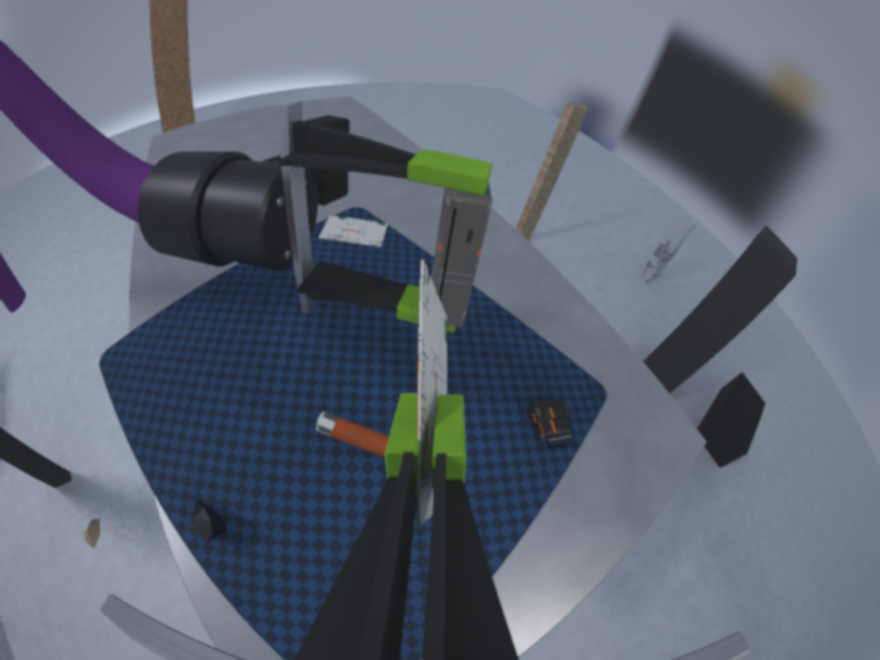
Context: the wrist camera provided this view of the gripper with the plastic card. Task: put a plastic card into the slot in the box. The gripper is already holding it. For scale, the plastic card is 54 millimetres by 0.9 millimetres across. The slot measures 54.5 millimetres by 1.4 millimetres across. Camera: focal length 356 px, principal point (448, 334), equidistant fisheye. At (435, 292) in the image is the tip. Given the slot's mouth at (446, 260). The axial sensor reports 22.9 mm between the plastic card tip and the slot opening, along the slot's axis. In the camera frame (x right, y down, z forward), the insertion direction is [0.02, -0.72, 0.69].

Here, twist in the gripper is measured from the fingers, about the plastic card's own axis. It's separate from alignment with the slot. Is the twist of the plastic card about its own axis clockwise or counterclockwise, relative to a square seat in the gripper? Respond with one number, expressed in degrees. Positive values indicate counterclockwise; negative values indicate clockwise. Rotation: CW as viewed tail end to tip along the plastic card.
8
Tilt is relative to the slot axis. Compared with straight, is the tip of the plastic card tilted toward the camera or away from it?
The tip is tilted 25° toward the camera.
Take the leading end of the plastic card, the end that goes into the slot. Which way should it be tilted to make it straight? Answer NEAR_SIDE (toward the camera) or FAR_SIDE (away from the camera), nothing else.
FAR_SIDE
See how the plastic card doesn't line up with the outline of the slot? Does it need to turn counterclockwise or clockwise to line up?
clockwise
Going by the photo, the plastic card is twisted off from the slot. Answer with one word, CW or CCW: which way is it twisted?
CCW
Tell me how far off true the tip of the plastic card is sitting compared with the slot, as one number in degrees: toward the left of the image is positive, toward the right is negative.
3°
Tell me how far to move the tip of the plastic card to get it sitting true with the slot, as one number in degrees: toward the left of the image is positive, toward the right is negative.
-3°
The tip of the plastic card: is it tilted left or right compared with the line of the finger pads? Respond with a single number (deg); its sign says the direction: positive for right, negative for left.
-2
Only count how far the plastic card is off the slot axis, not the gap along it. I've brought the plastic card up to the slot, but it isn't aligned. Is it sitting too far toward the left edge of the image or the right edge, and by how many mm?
The left edge, 3.5 mm
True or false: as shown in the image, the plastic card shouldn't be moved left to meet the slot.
True
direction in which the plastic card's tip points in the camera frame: [0.00, -0.95, 0.32]
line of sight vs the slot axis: 35°
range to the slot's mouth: 16.5 cm
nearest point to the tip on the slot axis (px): (444, 292)
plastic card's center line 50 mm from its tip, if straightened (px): (428, 394)
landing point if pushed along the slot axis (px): (438, 260)
